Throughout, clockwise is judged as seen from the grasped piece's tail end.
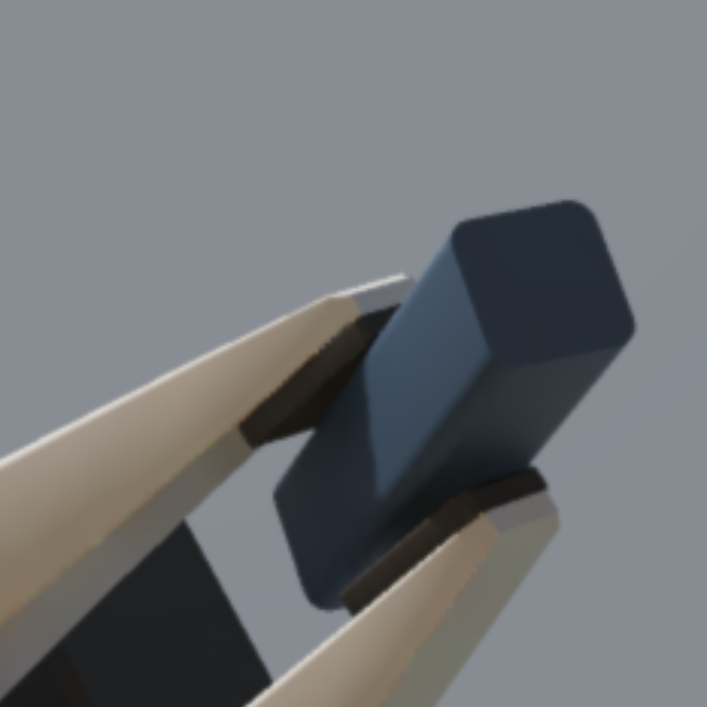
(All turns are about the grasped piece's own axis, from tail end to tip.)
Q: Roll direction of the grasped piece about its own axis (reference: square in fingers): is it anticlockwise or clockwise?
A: Anticlockwise
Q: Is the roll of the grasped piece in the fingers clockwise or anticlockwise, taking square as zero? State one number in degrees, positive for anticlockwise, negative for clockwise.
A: 14
